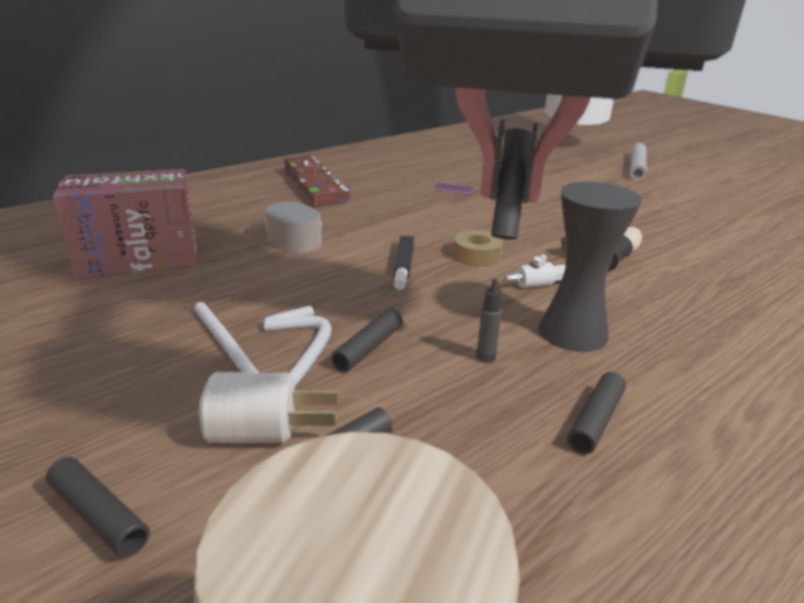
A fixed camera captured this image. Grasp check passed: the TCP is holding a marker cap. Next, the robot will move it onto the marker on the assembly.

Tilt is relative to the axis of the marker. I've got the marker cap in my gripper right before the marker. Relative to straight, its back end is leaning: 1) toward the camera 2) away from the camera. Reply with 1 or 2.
2
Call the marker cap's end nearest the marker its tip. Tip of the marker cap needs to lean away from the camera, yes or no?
Yes
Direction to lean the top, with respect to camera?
Toward the camera.
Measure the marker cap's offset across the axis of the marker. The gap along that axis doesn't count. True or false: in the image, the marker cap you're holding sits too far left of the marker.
False
